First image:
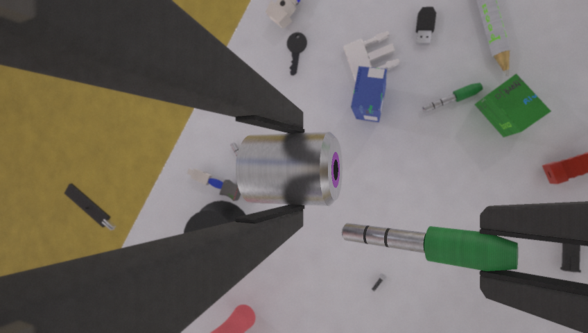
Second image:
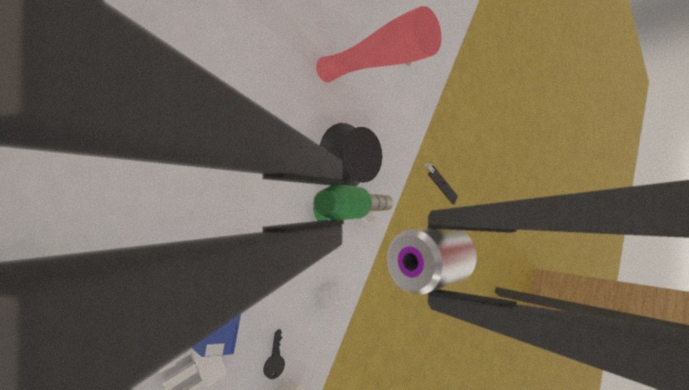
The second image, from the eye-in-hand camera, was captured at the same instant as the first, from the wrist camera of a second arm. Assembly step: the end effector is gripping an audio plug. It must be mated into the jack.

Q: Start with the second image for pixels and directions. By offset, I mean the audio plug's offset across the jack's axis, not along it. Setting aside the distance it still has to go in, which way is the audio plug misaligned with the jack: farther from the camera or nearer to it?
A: Farther
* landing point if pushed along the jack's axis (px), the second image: x=388, y=202
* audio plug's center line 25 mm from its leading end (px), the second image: x=362, y=202
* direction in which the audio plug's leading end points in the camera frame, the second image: [0.42, 0.02, 0.91]
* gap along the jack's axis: 1 mm
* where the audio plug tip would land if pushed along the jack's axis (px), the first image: x=342, y=231
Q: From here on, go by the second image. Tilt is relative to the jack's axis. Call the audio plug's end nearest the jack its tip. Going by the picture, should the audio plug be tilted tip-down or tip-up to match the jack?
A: tip-down
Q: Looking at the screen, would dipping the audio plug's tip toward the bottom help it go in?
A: Yes
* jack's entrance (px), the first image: x=335, y=169
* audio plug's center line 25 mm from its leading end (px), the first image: x=413, y=241
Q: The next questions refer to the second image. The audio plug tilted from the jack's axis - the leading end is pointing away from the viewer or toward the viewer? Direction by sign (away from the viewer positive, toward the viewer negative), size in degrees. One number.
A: 18
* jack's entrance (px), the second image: x=410, y=261
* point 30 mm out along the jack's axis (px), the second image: x=359, y=272
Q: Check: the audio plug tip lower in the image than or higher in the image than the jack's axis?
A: higher
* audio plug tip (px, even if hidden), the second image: x=386, y=202
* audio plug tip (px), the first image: x=344, y=231
